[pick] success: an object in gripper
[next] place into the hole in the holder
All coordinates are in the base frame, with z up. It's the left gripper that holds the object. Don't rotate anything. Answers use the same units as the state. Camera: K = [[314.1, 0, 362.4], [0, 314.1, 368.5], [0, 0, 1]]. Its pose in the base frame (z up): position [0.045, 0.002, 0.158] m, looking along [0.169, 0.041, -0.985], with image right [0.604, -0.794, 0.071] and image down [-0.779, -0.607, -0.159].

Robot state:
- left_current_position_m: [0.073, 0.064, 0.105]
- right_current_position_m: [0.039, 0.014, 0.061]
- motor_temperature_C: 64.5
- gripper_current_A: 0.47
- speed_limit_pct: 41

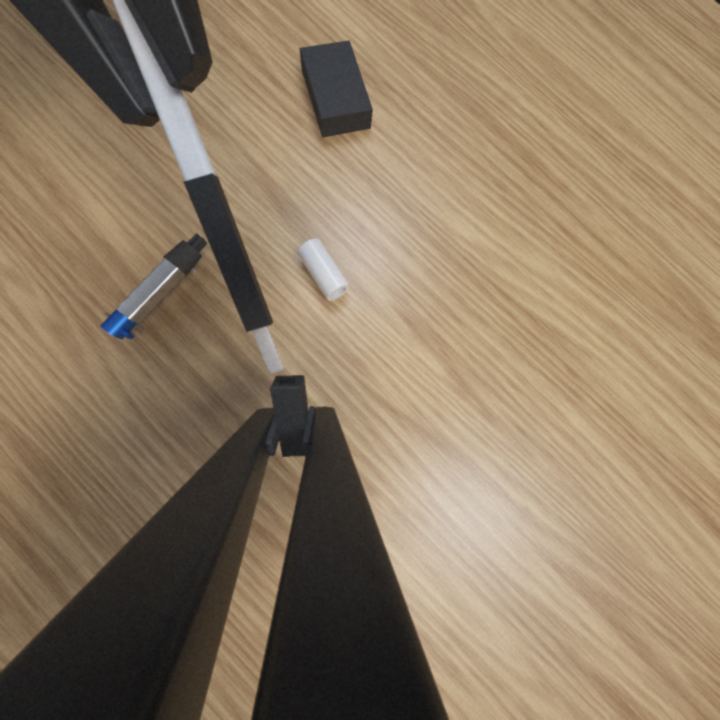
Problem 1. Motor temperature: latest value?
64.5 C
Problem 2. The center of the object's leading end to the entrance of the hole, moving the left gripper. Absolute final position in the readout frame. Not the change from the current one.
[0.072, 0.061, 0.103]
